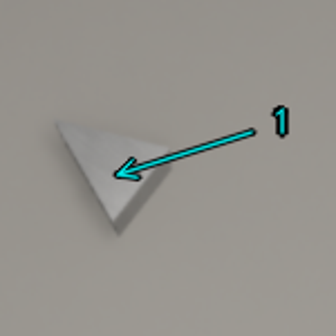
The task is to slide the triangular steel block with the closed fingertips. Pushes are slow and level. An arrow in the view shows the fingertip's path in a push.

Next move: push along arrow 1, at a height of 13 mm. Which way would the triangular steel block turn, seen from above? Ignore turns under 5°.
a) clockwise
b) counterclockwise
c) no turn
a
